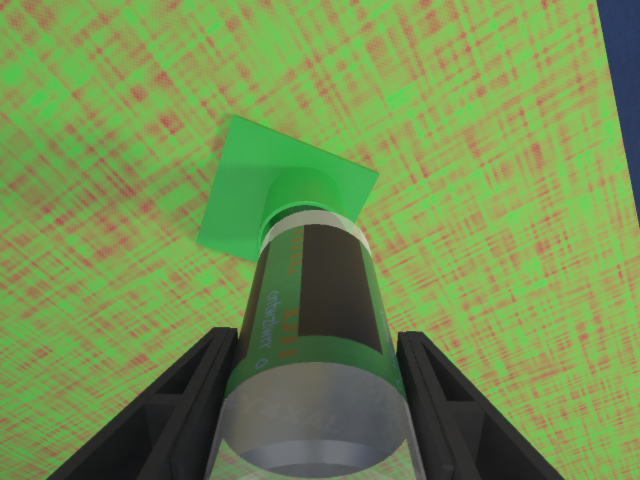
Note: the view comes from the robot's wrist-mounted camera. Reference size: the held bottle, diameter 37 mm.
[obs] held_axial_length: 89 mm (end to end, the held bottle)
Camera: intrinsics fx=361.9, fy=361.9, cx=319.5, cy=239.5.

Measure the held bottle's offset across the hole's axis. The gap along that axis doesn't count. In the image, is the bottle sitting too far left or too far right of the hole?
Right

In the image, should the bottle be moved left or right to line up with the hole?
Left

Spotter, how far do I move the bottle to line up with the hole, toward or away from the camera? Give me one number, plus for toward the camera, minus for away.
-13.3 mm

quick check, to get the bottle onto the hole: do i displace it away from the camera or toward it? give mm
away from the camera, 13.3 mm

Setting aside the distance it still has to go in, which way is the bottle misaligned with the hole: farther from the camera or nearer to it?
Nearer

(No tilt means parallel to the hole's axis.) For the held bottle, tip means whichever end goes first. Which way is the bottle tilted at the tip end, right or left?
Right
